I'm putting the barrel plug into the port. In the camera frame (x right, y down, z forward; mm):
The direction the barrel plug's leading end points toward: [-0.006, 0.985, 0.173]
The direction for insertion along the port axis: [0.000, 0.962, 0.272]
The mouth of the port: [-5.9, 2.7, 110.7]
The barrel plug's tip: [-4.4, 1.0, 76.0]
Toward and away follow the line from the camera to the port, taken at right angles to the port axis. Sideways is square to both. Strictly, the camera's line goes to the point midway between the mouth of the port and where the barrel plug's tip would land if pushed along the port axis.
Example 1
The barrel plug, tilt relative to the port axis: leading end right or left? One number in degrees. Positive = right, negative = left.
-1
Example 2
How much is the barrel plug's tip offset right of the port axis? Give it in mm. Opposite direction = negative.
-0.4
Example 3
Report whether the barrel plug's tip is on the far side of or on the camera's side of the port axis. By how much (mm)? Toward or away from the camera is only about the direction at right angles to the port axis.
Camera's side, 33.0 mm
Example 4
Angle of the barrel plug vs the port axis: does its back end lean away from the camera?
Yes
